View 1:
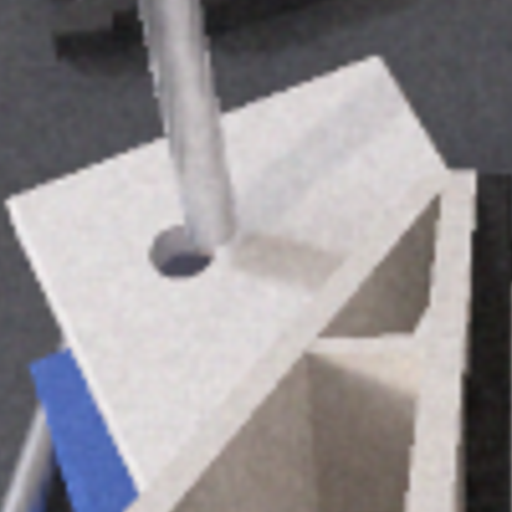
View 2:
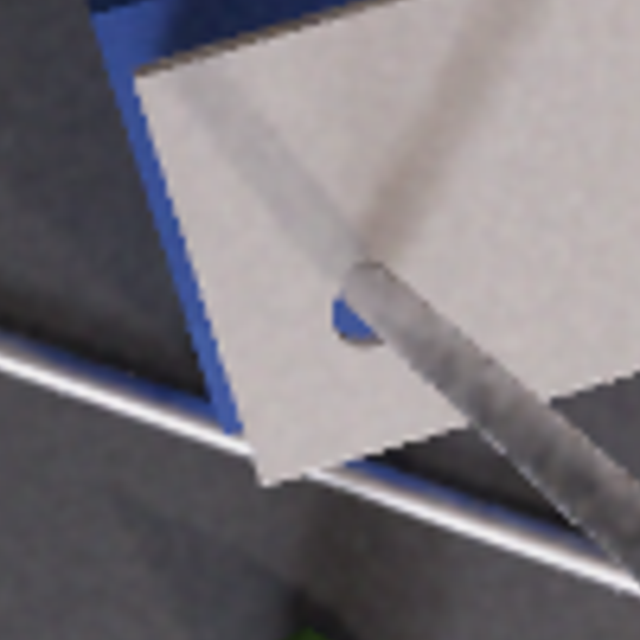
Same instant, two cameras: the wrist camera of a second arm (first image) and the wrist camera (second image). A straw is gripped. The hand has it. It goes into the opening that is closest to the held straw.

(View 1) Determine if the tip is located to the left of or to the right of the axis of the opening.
Right
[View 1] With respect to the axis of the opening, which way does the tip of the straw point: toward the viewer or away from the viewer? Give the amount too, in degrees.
Away, 6°
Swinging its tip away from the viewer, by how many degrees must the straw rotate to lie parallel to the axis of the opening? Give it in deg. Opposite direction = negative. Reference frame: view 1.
-6
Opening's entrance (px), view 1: [182, 251]
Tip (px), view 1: [211, 225]
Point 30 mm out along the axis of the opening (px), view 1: [139, 42]
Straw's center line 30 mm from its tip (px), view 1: [176, 40]
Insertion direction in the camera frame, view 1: [0.02, 0.59, 0.81]
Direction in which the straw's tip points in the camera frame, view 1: [-0.01, 0.50, 0.86]
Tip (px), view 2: [367, 287]
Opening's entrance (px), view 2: [366, 314]
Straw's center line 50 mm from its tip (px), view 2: [513, 419]
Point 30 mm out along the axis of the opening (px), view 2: [407, 392]
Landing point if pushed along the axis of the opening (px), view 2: [364, 280]
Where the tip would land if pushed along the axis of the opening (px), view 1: [215, 245]
